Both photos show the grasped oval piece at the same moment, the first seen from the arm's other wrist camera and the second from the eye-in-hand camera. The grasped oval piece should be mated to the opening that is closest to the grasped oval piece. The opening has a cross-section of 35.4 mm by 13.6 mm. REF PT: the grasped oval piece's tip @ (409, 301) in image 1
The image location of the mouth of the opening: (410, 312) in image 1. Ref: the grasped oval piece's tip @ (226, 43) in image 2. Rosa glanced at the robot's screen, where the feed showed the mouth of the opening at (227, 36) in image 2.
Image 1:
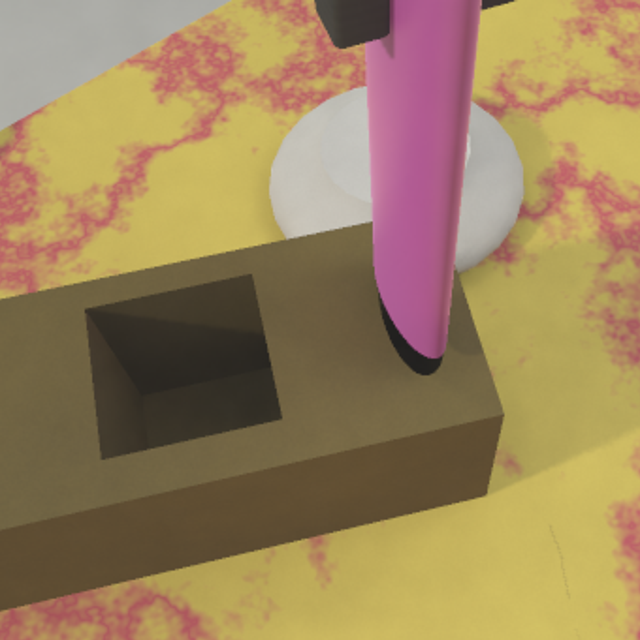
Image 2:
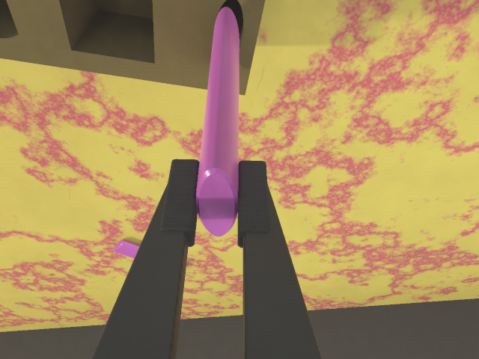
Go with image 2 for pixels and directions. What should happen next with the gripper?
Turn the grasped oval piece 8 degrees clockwise, as seen from its tail end. Then slide it straight in.

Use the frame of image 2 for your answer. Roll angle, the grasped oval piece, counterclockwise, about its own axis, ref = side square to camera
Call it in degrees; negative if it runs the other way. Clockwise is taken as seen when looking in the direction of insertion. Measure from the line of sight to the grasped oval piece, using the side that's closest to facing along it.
3
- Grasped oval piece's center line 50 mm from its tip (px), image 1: (413, 140)
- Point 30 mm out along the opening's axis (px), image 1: (409, 231)
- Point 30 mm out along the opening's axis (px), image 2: (224, 72)
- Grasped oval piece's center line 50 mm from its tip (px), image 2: (222, 112)
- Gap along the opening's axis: 5 mm
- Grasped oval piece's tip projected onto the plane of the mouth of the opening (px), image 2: (227, 37)
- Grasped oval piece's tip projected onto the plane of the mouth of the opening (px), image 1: (409, 314)
